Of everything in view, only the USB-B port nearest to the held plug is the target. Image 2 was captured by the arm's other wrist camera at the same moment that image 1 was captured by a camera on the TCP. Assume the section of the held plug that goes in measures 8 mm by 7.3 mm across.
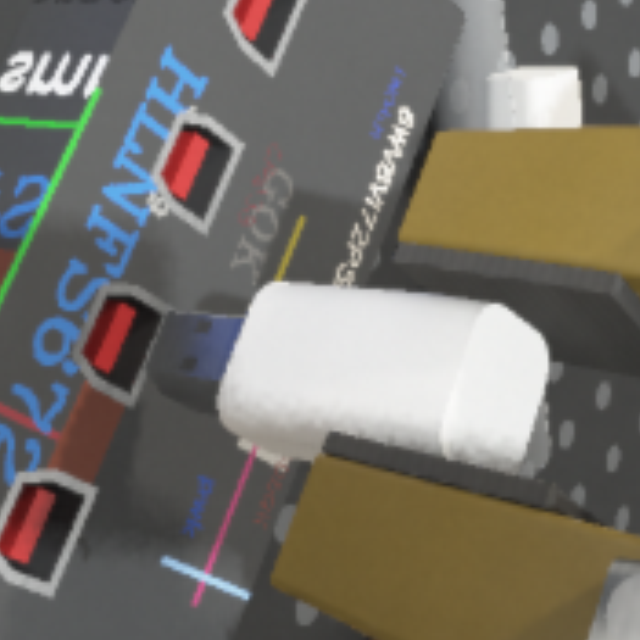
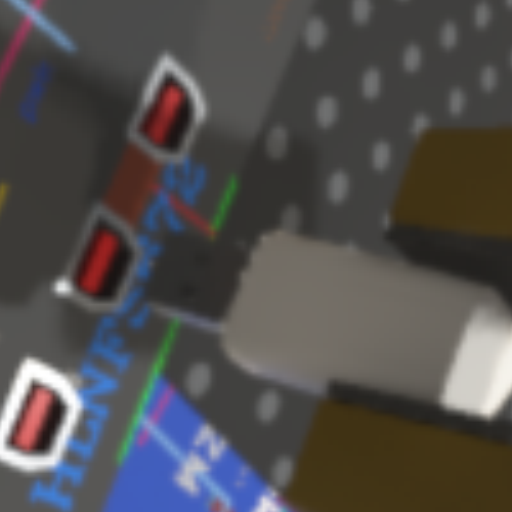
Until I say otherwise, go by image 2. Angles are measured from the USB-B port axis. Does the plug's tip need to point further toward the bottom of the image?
Yes
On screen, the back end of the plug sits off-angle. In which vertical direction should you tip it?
Up
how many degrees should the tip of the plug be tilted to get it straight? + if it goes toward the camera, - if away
-5°
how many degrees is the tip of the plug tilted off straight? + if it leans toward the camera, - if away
+5°
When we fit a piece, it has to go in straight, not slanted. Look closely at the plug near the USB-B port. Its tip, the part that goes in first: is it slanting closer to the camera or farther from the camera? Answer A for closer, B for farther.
A
